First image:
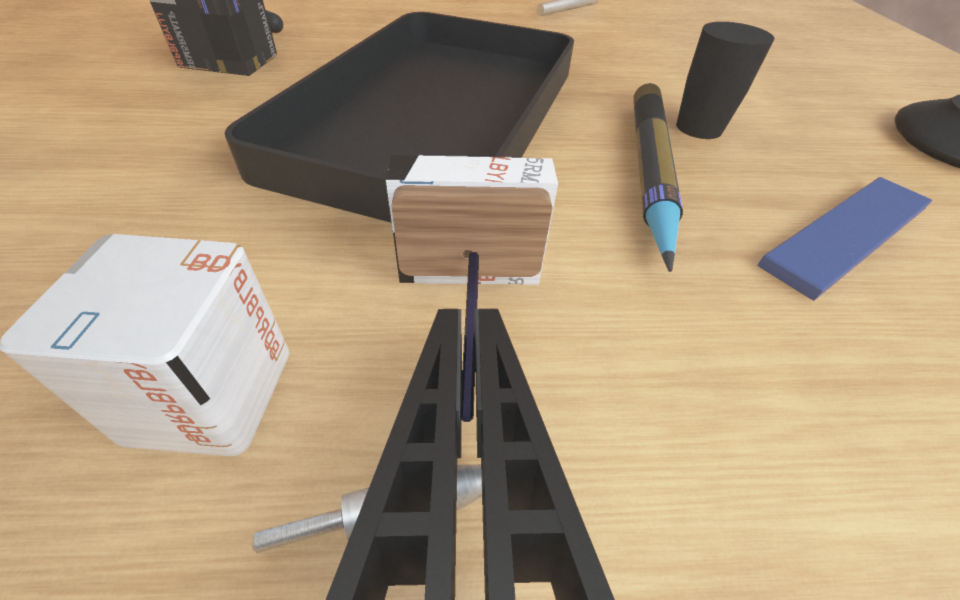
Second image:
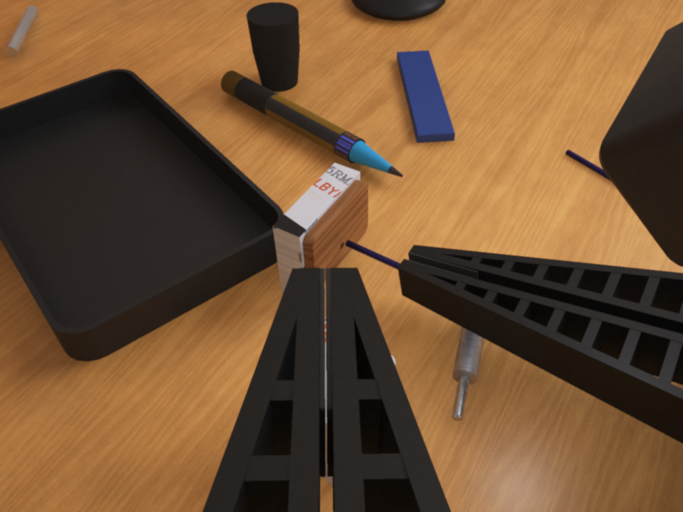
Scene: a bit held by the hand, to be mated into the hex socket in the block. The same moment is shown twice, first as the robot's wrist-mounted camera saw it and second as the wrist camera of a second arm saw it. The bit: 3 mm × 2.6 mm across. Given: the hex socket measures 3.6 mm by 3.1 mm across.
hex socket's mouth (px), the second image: (341, 246)
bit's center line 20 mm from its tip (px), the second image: (387, 261)
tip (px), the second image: (347, 242)
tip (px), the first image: (474, 254)
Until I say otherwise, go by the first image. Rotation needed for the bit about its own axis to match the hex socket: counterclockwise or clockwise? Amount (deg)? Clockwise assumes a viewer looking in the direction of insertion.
Hard to tell from this view: somewhere between 9.0° clockwise and 22.0° counterclockwise. A closer look or another angle would help.
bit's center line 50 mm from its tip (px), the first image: (466, 410)
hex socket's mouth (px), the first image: (468, 254)
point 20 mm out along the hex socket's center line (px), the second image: (383, 263)
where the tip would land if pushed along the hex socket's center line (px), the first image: (473, 251)
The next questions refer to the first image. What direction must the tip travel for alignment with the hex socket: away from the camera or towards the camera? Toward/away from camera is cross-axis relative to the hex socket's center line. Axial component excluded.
away
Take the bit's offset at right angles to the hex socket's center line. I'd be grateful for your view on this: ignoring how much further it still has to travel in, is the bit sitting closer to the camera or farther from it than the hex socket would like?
closer
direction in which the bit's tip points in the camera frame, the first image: [0.02, -0.73, 0.68]
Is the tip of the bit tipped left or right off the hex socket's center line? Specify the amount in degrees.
right, 2.5°
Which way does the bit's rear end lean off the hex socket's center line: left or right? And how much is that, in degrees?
left, 2.5°
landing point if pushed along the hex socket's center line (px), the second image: (343, 241)
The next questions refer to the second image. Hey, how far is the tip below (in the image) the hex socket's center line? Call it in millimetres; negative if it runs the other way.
-2.1
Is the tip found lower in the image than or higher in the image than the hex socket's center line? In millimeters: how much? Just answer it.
higher, 2.1 mm
